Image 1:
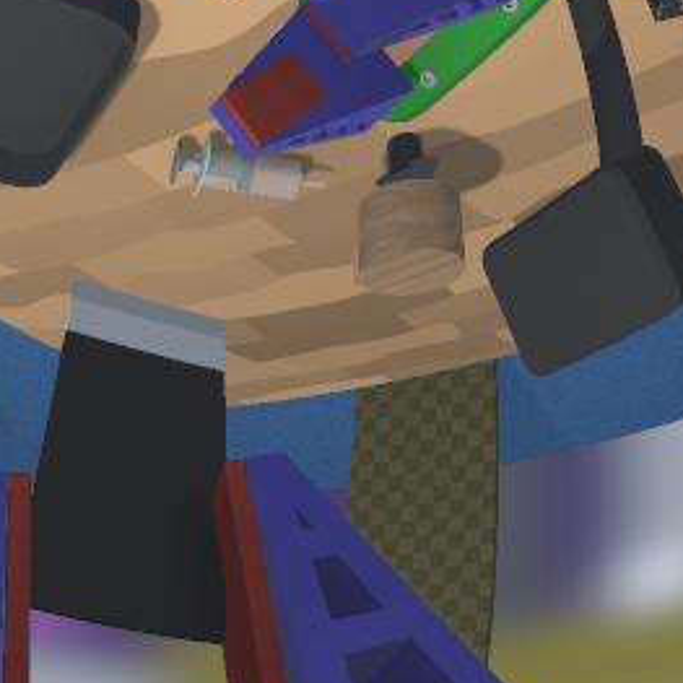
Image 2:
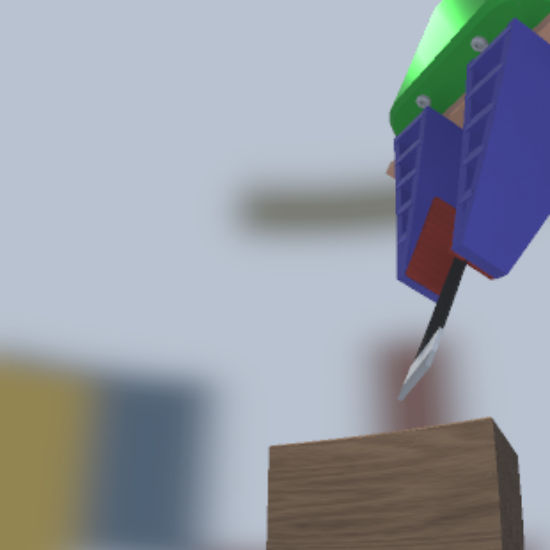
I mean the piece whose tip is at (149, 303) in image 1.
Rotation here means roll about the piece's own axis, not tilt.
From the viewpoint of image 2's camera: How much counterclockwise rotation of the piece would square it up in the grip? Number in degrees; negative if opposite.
-18
